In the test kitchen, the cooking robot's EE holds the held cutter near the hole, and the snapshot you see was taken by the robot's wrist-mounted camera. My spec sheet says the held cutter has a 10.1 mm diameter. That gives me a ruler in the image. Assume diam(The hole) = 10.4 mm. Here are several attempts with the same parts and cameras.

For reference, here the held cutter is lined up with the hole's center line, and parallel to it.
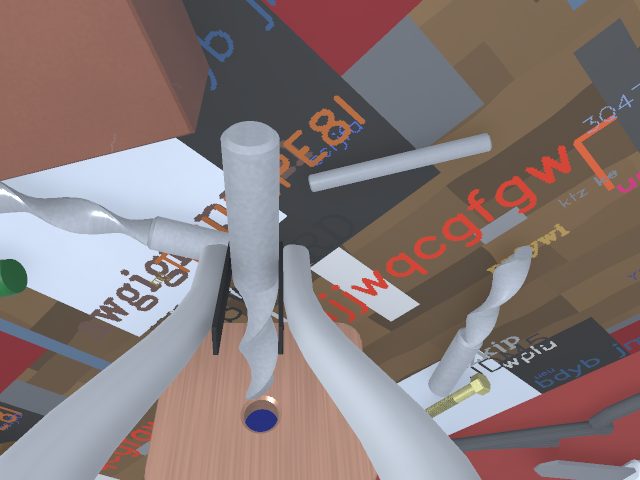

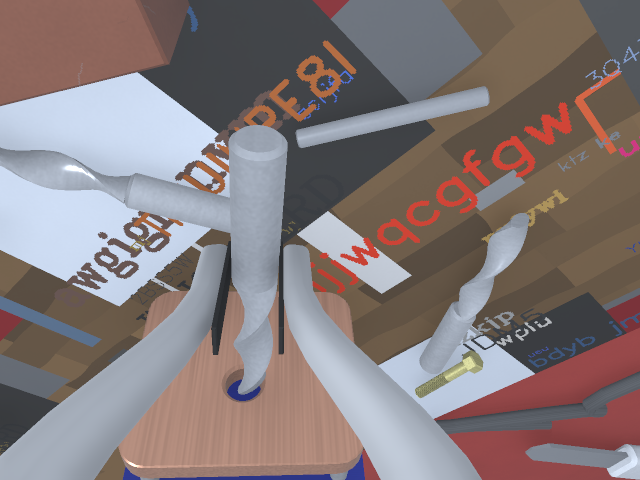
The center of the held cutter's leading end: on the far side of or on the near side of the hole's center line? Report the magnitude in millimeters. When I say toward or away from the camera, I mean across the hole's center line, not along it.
Near side, 1.2 mm
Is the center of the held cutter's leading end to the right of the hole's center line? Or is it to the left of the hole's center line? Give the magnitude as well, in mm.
Right, 2.4 mm
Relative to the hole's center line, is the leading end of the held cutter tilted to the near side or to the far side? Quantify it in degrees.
Far side, 1.4 degrees
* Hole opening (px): [243, 382]
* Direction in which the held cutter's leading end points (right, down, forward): [-0.11, 0.70, 0.71]

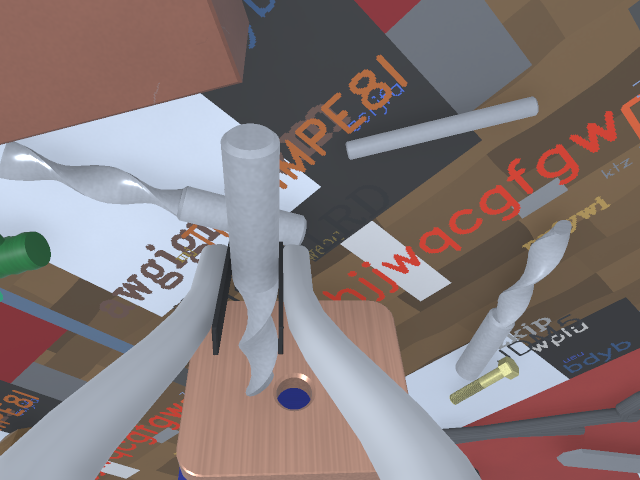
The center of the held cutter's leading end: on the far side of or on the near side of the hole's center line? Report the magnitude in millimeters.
0.0 mm
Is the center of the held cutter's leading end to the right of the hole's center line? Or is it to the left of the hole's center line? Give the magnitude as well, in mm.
Left, 9.8 mm
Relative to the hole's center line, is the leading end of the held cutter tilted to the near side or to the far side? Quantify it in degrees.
Far side, 1.4 degrees
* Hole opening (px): [294, 391]
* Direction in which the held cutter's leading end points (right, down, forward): [-0.06, 0.71, 0.70]
